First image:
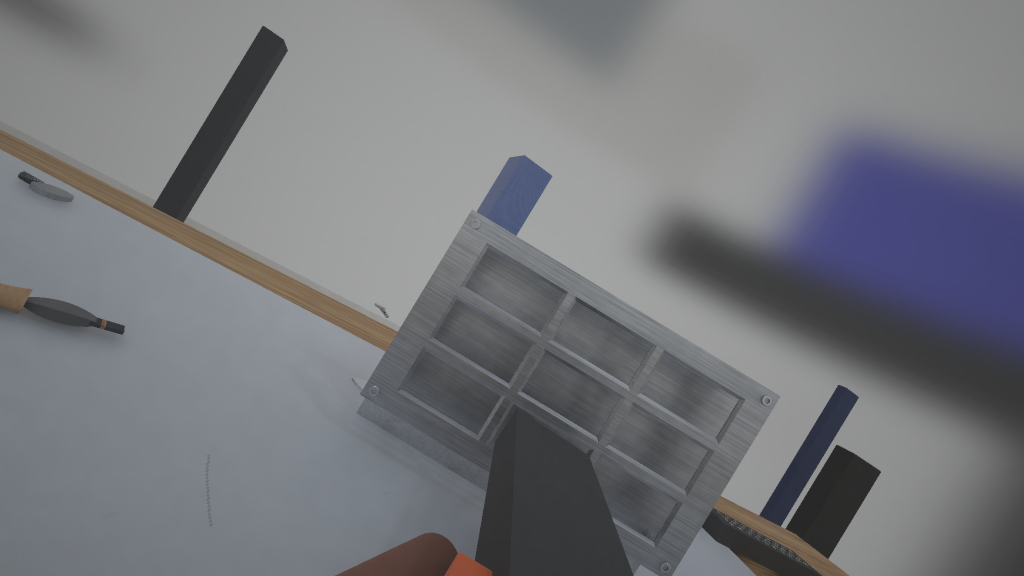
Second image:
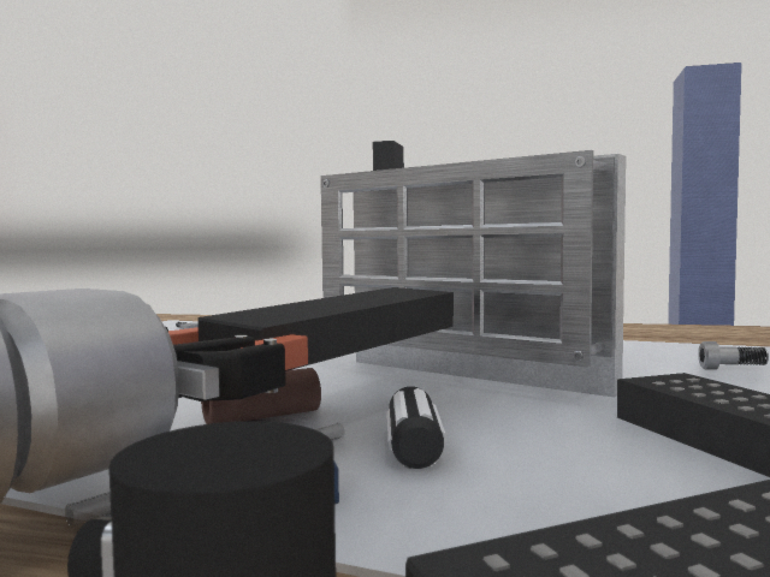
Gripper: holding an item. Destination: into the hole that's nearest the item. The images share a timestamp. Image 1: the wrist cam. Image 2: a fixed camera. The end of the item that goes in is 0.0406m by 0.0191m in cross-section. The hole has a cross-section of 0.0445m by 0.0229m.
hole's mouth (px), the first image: [539, 447]
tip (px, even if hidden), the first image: [541, 447]
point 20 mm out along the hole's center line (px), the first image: [542, 460]
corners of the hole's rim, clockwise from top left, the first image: [513, 404], [589, 450], [565, 489], [489, 443]
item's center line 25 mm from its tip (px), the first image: [544, 467]
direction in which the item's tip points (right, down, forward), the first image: [0.02, -0.02, 1.00]
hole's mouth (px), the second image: [437, 309]
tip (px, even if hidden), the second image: [423, 306]
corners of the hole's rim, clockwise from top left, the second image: [406, 289], [471, 291], [471, 332], [406, 326]
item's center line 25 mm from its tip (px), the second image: [397, 311]
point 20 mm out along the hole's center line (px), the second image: [418, 313]
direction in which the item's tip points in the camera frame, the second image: [0.61, -0.09, 0.79]
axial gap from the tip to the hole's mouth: 1.21 cm
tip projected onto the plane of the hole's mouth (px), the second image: [435, 304]
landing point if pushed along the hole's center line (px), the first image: [540, 439]

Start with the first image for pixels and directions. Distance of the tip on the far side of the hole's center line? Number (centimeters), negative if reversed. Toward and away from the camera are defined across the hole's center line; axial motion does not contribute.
-0.35

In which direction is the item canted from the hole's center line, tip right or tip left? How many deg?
1.4 degrees right

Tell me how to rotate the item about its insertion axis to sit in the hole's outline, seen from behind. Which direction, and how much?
Counterclockwise, 2.0 degrees

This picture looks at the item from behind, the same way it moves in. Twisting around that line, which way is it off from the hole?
Clockwise.

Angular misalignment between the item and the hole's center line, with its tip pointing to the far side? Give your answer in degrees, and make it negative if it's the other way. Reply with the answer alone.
-0.8
